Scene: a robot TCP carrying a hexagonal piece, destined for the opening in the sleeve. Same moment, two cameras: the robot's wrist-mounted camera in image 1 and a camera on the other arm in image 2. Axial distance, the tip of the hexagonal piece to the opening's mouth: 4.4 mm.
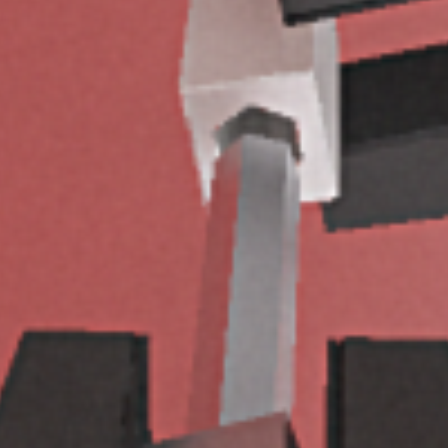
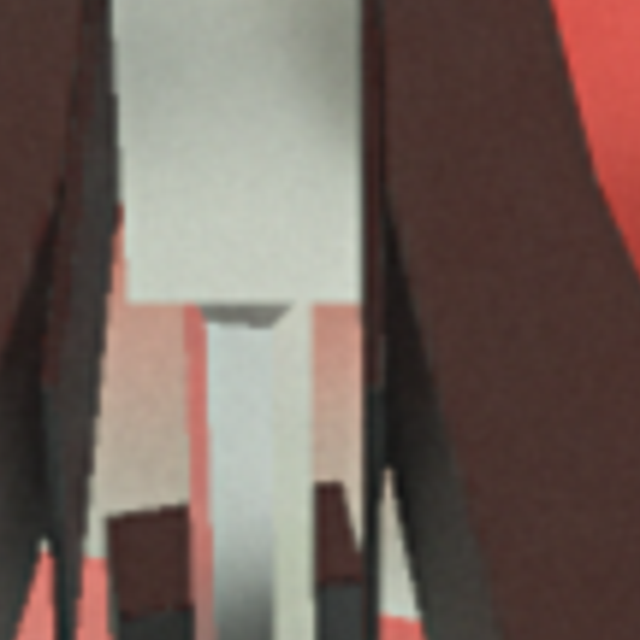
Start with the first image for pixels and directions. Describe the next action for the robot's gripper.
Twist the hexagonal piece 7 degrees clockwise, as seen from its rear end. Then slide it straight in.
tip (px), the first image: [257, 171]
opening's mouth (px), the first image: [258, 146]
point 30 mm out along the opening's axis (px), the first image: [246, 335]
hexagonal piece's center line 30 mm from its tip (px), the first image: [243, 367]
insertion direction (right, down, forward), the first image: [0.01, -0.48, 0.88]
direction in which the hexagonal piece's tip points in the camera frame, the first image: [0.01, -0.48, 0.88]
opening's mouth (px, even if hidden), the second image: [245, 230]
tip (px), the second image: [247, 283]
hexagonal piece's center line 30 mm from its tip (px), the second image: [253, 607]
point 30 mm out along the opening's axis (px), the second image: [253, 563]
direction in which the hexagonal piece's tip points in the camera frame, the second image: [0.00, -0.83, -0.55]
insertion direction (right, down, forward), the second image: [0.00, -0.83, -0.55]
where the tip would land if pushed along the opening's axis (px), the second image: [245, 230]
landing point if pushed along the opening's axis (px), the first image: [258, 146]
